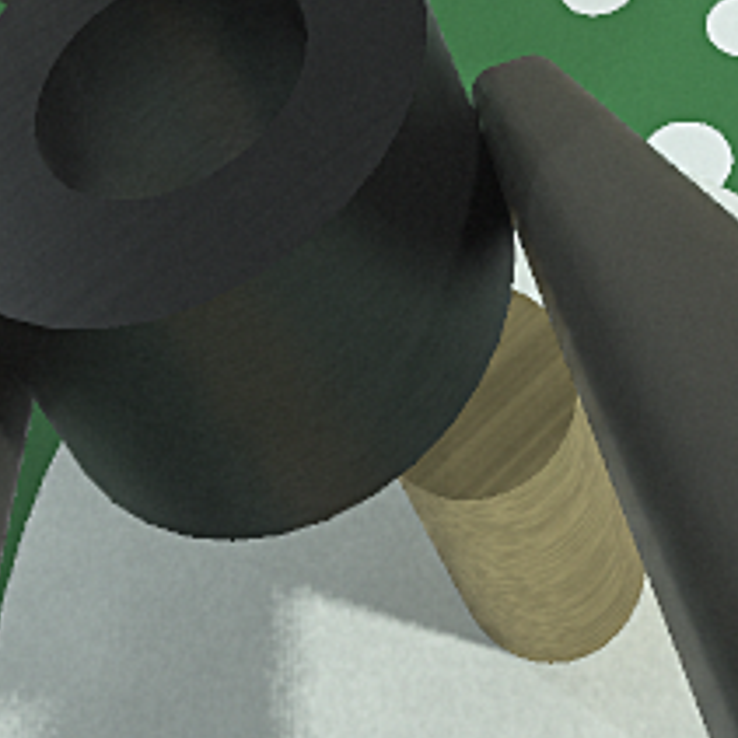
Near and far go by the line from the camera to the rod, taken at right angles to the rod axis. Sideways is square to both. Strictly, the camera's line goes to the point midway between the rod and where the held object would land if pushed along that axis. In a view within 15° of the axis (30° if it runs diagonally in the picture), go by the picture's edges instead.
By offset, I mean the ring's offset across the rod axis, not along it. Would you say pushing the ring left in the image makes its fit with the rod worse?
Yes
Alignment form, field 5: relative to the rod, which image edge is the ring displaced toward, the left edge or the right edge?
Left edge
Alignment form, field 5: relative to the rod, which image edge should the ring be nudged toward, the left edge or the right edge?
Right edge
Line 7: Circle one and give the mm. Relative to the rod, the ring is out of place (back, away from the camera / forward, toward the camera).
Forward, toward the camera, 0.8 mm
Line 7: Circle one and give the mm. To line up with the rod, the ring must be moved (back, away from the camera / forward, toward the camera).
Back, away from the camera, 0.8 mm
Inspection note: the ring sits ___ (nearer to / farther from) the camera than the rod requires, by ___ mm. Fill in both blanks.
Nearer to, 0.8 mm
